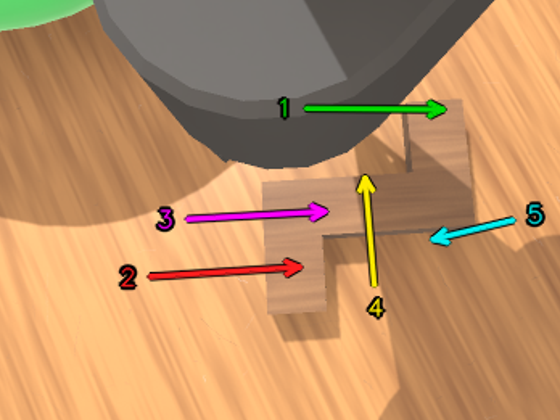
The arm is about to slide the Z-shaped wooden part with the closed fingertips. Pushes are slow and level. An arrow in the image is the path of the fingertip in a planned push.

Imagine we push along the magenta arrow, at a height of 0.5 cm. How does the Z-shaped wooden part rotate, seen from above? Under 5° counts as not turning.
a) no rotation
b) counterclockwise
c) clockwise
a
